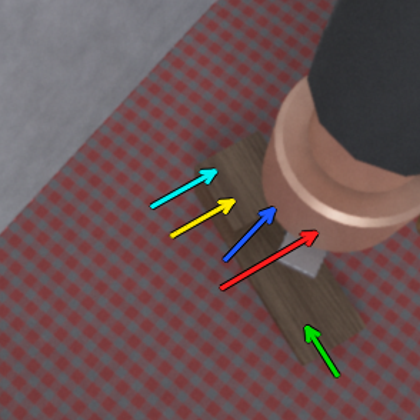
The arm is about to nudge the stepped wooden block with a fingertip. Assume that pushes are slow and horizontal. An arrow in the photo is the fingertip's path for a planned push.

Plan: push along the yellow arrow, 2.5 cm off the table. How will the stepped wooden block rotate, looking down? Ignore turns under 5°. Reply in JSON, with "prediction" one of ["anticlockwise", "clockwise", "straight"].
{"prediction": "clockwise"}
